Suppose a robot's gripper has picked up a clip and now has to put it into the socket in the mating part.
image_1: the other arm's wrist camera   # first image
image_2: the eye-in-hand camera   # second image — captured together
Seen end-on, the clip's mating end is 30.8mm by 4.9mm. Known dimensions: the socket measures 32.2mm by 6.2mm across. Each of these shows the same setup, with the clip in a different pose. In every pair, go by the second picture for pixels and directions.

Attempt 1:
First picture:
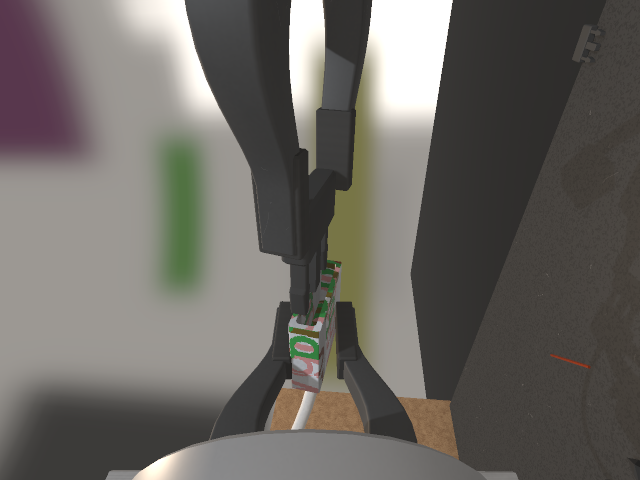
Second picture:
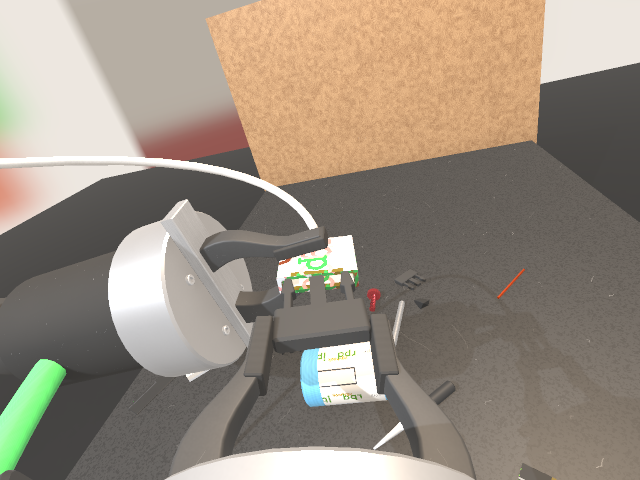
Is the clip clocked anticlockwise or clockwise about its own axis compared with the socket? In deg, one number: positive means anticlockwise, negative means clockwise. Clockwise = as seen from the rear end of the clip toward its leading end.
0
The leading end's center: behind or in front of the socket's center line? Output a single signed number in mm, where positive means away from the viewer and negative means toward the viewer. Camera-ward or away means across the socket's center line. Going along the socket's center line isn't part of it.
-2
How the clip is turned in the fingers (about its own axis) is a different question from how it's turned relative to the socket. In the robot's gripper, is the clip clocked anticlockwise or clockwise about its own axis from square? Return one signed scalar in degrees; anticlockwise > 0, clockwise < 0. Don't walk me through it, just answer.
+5
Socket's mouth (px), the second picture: (318, 282)
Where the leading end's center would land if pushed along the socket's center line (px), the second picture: (316, 277)
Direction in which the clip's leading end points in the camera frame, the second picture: [-0.06, -0.53, 0.85]

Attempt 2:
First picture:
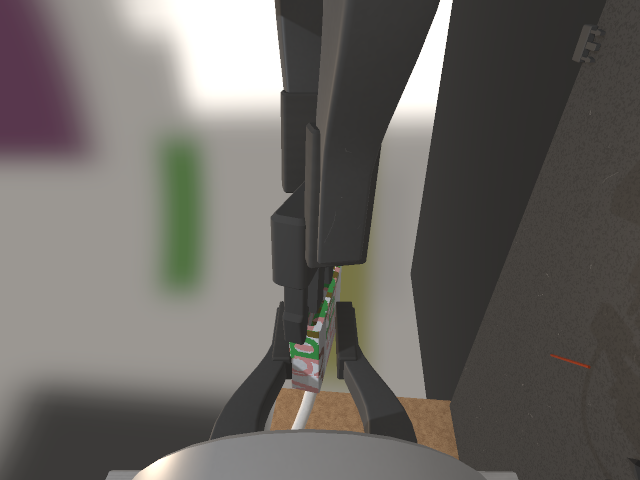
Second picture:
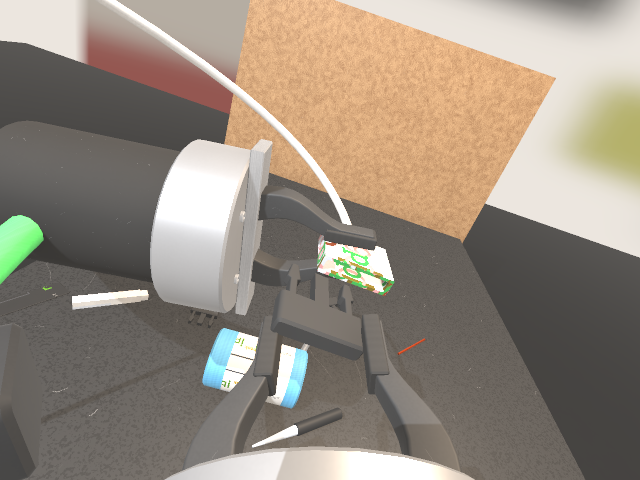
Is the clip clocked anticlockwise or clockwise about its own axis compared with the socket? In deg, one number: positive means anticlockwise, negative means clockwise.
-3
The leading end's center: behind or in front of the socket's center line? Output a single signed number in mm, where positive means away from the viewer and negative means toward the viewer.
-6
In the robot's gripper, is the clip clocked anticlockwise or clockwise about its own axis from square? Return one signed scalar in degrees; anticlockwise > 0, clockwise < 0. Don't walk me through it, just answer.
-29
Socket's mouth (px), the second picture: (356, 276)
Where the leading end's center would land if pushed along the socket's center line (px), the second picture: (319, 267)
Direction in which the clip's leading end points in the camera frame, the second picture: [0.01, -0.54, 0.84]
